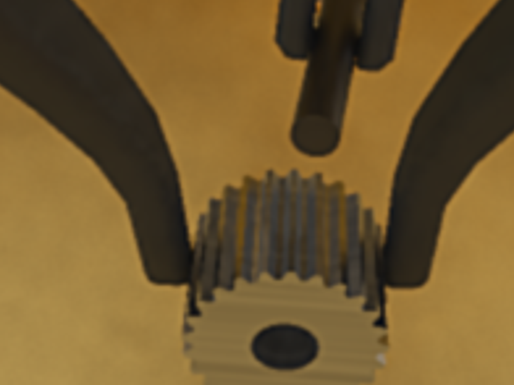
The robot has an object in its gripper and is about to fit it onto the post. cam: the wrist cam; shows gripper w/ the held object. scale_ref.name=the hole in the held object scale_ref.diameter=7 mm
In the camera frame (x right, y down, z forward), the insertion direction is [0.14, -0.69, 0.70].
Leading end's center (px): [288, 243]
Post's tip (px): [315, 136]
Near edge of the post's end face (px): [319, 115]
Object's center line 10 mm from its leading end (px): [286, 307]
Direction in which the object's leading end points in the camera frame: [0.03, -0.71, 0.70]
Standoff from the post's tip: 22.7 mm
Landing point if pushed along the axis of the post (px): [314, 125]
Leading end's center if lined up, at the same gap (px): [289, 255]
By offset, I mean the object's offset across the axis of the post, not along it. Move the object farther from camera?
Yes
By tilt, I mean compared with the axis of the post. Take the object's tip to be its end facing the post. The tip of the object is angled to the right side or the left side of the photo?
It is angled to the left side.
